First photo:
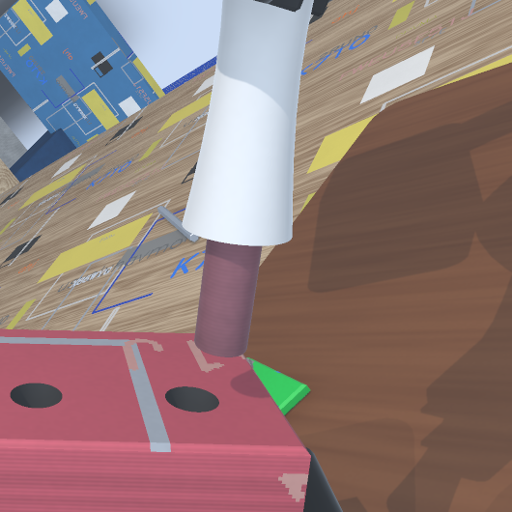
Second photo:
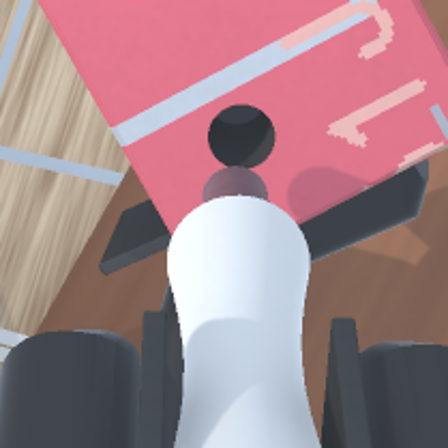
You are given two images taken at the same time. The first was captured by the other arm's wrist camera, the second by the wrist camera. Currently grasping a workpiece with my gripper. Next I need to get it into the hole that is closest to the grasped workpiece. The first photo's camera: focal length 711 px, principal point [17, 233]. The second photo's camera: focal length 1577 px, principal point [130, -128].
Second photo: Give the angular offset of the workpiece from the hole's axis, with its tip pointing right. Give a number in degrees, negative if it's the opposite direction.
1

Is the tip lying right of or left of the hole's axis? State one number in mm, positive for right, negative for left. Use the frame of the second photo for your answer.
-1

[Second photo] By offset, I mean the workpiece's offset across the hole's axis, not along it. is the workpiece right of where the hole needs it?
no

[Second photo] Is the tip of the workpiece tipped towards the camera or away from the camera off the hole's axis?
Towards

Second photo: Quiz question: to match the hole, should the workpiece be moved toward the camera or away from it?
Toward it

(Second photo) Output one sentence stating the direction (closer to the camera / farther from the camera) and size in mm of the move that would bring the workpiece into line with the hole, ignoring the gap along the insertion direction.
Move it 2 mm closer to the camera.
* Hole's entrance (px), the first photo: [191, 398]
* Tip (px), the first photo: [220, 346]
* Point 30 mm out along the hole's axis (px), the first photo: [219, 89]
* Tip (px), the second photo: [235, 196]
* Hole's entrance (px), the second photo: [241, 137]
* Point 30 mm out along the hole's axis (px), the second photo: [261, 298]
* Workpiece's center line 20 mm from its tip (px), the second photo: [241, 323]
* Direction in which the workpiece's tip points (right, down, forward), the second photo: [0.05, -0.18, 0.98]
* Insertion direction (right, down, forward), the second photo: [0.03, -0.15, 0.99]
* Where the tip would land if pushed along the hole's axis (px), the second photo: [232, 166]
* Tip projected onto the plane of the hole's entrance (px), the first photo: [213, 408]
